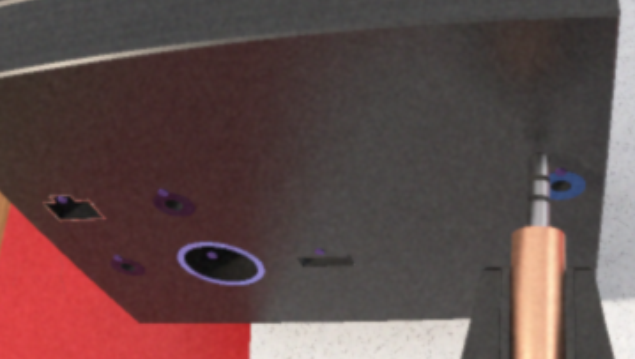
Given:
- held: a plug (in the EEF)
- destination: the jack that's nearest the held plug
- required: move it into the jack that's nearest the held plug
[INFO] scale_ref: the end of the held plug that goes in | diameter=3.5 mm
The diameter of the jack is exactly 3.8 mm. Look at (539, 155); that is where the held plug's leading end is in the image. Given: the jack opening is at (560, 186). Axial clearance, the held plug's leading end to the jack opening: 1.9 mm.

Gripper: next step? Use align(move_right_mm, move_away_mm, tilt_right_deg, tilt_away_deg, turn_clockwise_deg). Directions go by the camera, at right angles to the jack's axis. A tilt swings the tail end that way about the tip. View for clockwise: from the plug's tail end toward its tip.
align(3.5, 12.2, 3, -10, 0)
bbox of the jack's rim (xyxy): [550, 180, 571, 191]
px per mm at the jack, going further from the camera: 3.1
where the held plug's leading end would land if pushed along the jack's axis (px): (538, 146)
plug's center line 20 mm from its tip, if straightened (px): (543, 263)
